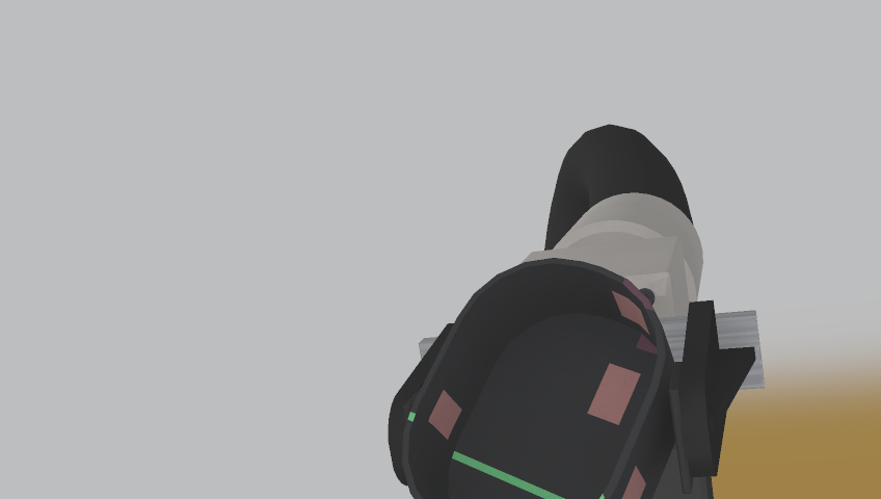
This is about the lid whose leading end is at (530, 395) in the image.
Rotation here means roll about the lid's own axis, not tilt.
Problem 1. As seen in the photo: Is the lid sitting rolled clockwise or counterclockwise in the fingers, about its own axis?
Clockwise
